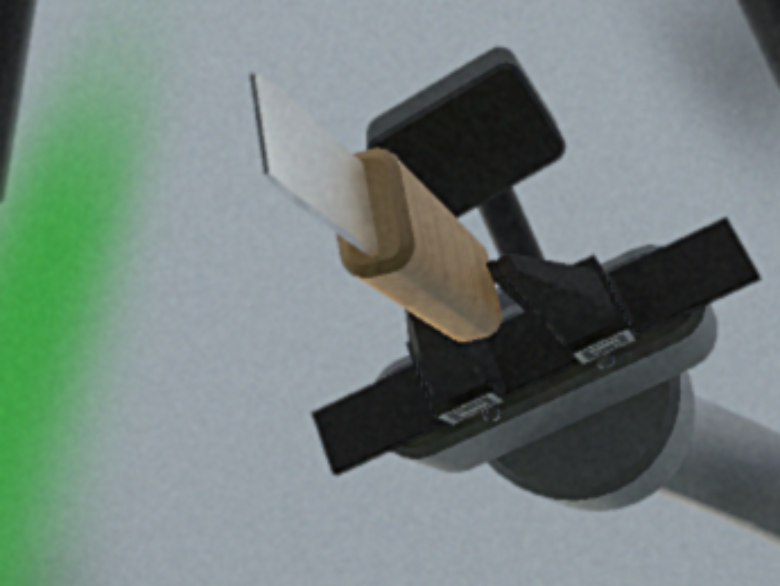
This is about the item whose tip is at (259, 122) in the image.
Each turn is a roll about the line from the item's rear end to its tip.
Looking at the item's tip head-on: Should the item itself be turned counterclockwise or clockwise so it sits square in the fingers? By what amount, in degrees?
counterclockwise, 12°
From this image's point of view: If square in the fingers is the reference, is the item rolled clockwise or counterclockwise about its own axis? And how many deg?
clockwise, 12°
